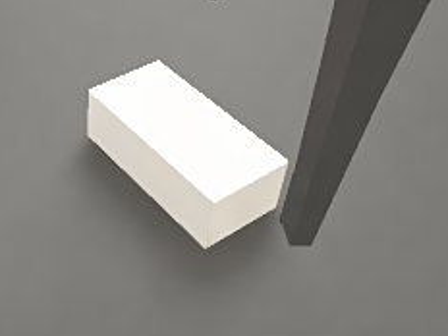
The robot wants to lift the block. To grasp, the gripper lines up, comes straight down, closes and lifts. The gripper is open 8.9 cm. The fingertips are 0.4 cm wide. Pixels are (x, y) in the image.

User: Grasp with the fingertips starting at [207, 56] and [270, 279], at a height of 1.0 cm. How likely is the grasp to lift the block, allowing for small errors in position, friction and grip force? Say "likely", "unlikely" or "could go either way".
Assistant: unlikely
